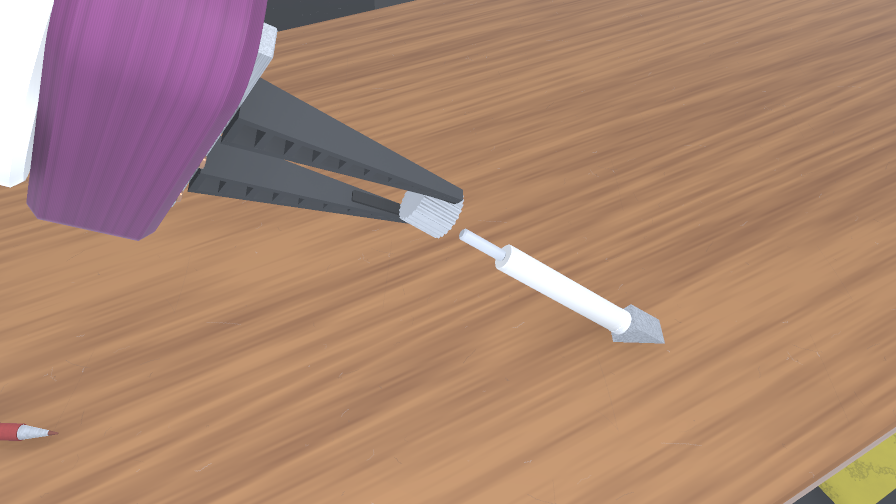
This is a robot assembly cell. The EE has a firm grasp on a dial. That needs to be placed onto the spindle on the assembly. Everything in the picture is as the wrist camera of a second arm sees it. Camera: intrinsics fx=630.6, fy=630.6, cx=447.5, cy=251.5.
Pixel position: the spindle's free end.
(461, 233)

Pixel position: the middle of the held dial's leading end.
(447, 214)

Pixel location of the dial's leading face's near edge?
(456, 219)

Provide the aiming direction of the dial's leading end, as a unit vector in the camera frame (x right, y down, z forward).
[0.80, 0.43, 0.42]

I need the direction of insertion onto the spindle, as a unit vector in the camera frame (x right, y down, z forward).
[0.80, 0.43, 0.42]

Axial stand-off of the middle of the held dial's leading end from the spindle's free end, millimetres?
10 mm

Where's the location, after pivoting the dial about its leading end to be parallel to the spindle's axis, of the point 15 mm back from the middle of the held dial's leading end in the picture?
(421, 199)

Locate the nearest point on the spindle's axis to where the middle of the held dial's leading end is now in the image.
(445, 224)

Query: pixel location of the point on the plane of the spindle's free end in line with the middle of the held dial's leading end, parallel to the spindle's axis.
(464, 224)

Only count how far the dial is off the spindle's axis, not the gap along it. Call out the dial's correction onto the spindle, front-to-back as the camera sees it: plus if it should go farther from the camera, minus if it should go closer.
-3 mm
